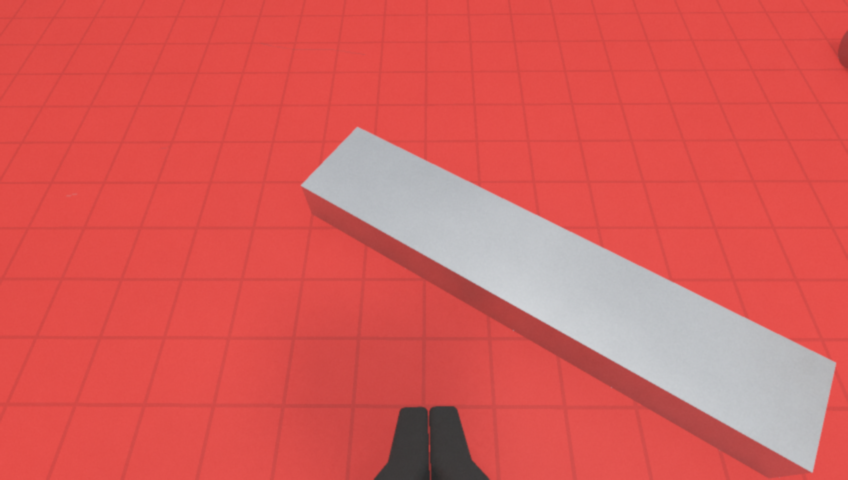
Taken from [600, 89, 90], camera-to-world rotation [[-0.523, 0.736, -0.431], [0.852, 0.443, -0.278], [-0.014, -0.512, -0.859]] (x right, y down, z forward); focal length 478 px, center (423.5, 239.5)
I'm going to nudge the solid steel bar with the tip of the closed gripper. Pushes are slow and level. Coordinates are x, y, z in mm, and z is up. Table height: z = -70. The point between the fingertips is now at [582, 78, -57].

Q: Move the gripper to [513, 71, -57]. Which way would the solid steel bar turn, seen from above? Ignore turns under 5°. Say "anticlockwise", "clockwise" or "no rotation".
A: clockwise

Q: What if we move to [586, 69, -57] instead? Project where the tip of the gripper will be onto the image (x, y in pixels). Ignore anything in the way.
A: [394, 434]

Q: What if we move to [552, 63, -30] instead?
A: [439, 295]

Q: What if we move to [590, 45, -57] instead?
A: [322, 401]

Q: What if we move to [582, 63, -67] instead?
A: [388, 416]
